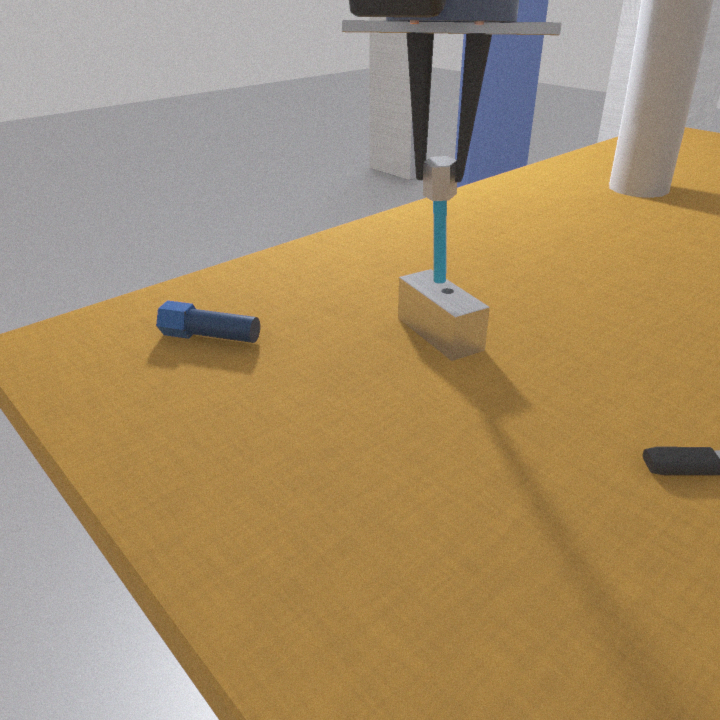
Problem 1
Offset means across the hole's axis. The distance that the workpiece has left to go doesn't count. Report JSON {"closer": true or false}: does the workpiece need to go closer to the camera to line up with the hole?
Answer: {"closer": false}
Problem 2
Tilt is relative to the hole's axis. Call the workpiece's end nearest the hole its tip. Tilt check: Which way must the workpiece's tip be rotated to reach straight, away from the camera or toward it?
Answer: The tip must be rotated 4° toward the camera.
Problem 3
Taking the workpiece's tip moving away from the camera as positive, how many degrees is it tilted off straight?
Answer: 4°
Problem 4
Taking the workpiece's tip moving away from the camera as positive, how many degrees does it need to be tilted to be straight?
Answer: -4°
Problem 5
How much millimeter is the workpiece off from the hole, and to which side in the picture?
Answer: 5.8 mm to the left
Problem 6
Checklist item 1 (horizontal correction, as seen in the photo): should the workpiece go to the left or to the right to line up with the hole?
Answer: Right
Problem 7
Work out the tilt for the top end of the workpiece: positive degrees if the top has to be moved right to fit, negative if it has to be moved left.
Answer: +3°
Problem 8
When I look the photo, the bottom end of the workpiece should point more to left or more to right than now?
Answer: left
